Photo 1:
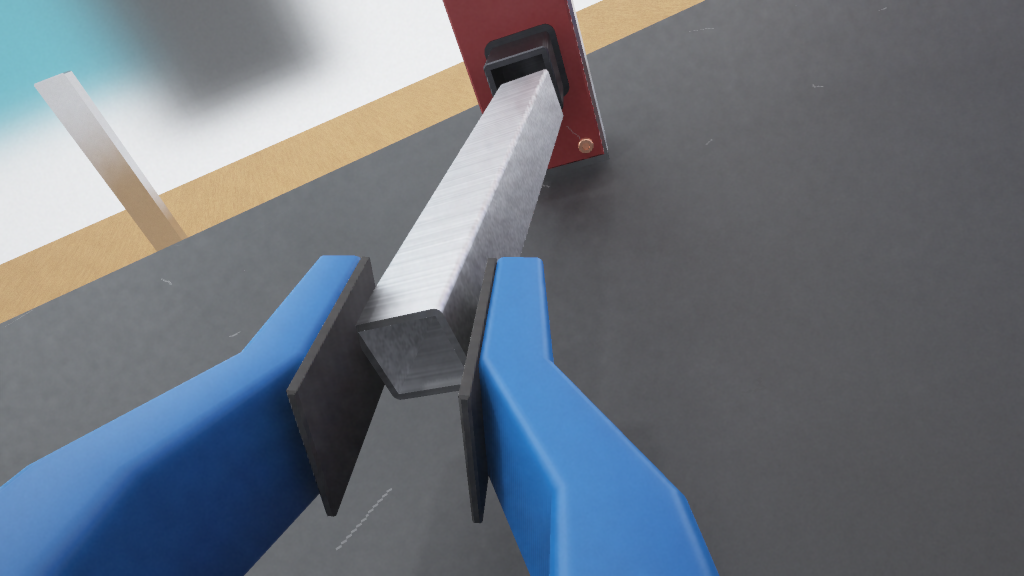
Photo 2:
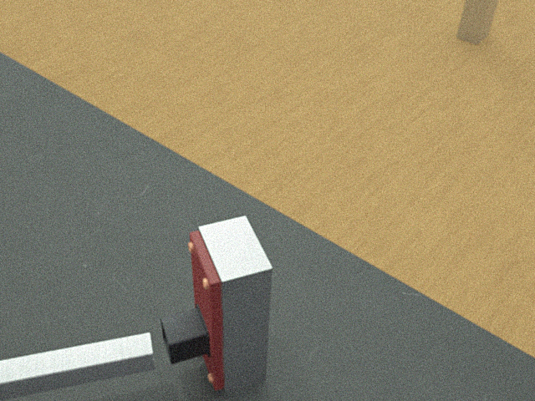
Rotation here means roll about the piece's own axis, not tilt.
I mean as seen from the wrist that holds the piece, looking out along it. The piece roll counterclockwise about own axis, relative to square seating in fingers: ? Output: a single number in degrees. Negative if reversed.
19.5
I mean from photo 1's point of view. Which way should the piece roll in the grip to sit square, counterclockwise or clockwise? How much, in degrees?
19.5 degrees clockwise
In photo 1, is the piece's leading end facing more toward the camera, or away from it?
Away
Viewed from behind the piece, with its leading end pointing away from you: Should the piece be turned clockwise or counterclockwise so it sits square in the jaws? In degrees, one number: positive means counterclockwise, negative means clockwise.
-19.5
